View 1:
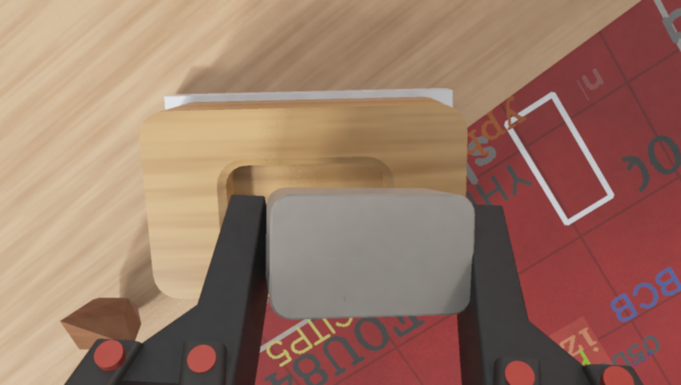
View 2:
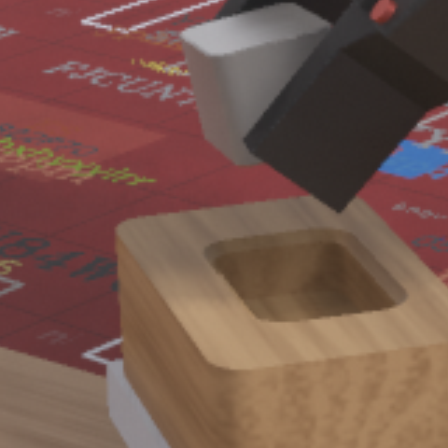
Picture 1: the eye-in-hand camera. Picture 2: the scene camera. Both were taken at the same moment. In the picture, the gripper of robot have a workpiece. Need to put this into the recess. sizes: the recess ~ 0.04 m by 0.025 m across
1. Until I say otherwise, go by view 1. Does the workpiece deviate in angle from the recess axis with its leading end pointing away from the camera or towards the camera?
away

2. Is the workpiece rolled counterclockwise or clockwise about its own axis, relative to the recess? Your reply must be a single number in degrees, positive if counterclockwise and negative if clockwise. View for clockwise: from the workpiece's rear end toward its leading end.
-3

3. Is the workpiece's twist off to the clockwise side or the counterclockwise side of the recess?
clockwise

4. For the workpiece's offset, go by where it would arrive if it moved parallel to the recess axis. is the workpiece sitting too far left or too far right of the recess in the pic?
too far right

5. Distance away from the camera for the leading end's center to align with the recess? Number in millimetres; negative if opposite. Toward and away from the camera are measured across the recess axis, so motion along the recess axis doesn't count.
+1.2

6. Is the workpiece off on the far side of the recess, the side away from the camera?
No
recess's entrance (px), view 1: (306,214)
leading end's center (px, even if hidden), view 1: (354,240)
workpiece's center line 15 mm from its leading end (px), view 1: (368,251)
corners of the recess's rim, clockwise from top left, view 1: (223,167), (386,163), (386,260), (229,263)
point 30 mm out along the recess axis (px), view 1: (298,253)
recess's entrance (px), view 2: (302,273)
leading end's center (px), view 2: (279,136)
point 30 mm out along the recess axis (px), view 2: (296,114)
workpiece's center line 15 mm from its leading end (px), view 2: (260,57)
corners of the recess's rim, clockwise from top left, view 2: (206,245), (337,228), (404,302), (265,321)
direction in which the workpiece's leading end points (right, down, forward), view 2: [0.25, 0.95, 0.16]
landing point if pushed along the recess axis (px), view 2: (284,252)
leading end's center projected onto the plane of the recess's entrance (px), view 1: (352,213)

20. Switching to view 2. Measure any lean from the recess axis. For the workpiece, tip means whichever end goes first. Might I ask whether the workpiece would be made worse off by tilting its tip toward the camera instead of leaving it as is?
Yes
